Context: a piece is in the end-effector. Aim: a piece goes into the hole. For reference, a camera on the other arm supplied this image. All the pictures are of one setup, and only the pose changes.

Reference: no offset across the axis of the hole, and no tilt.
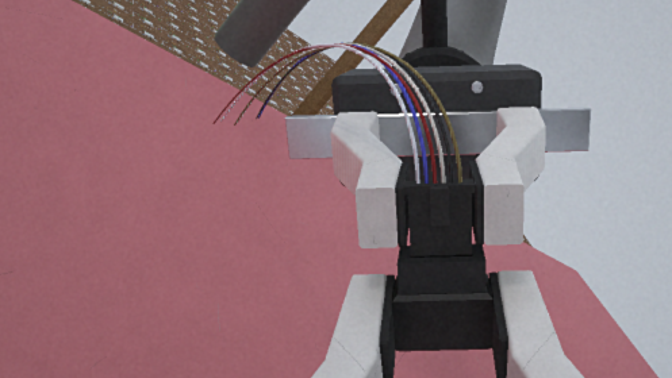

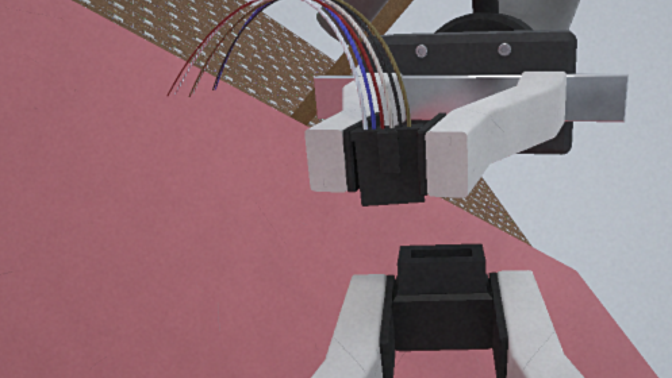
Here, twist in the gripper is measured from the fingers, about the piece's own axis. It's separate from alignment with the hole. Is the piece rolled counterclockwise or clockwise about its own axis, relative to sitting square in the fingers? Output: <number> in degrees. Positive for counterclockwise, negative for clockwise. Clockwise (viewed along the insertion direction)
+16
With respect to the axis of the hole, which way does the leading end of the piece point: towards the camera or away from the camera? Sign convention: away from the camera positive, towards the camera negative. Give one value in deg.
+2
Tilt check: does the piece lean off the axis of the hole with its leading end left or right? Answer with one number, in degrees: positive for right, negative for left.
+1
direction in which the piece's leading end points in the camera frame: [0.05, 0.95, 0.32]

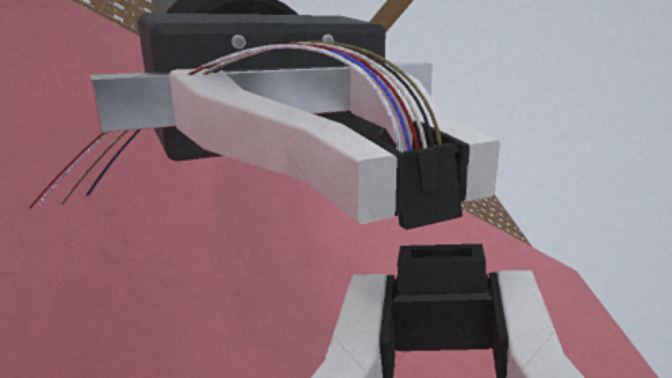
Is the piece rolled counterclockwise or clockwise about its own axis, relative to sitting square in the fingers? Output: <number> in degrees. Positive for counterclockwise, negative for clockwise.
-11
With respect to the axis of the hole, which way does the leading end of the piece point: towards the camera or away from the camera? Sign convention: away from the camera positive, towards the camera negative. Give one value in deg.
-6
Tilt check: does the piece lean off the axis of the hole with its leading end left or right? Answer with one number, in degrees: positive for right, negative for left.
+6
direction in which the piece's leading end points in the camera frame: [0.13, 0.98, 0.17]

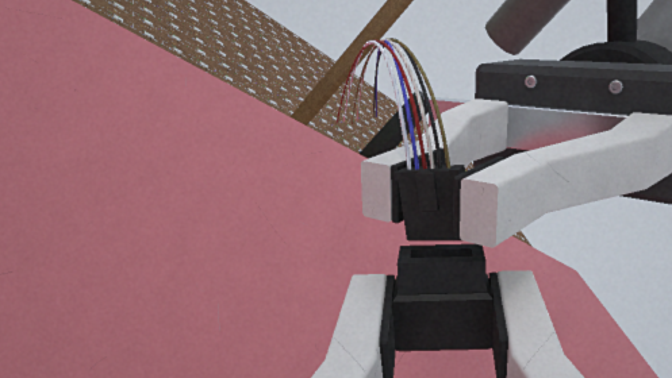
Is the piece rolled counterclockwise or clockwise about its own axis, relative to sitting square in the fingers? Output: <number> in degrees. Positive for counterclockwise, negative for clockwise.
+14
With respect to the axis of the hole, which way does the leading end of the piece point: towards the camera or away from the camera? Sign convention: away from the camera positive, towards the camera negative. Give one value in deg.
-1
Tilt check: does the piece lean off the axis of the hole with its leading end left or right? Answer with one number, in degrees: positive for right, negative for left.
+5
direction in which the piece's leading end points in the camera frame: [0.12, 0.96, 0.26]

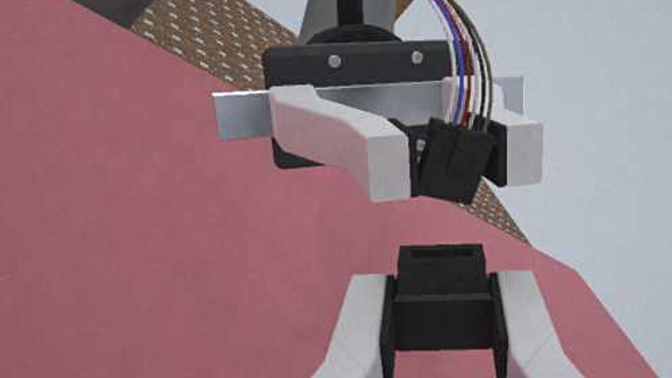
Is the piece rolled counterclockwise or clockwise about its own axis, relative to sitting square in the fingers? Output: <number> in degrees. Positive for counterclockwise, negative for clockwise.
+1
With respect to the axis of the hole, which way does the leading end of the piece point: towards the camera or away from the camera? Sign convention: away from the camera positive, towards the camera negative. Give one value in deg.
+2
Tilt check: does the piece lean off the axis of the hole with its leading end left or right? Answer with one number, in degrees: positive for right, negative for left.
-20
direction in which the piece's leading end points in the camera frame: [-0.32, 0.90, 0.30]
